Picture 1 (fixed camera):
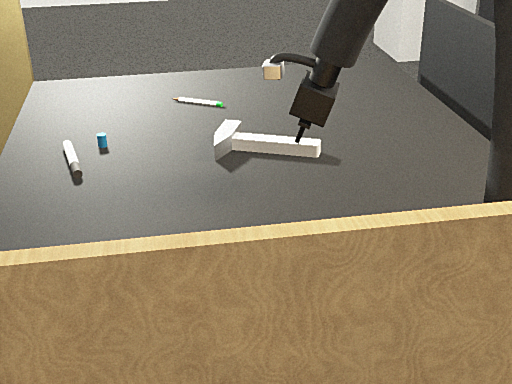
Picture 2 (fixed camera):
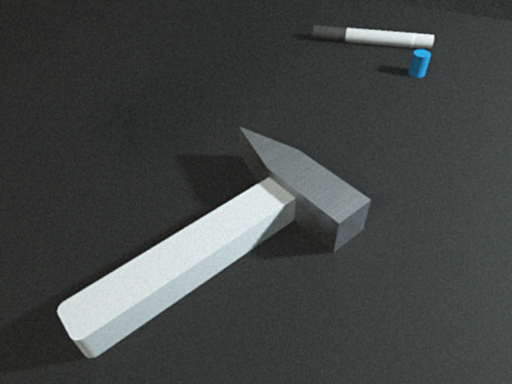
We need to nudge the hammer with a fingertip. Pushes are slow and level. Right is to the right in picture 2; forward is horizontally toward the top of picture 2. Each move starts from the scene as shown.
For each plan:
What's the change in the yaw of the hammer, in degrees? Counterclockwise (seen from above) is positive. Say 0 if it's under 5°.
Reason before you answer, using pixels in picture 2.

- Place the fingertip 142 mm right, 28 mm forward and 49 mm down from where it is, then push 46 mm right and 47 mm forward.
Center of mass: (293, 193)
Path: (221, 159) to (279, 122)
Looking along the push, its line passes 57 mm left of the center of mass.
Pushing on the left turns it clockwise.
Answer: -28

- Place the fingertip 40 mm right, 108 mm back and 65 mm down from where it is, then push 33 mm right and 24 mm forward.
Center of mass: (293, 193)
Path: (28, 343) to (98, 304)
Looking along the push, its line passes 2 mm left of the center of mass.
That leaves almost no lever to turn it.
Answer: 0
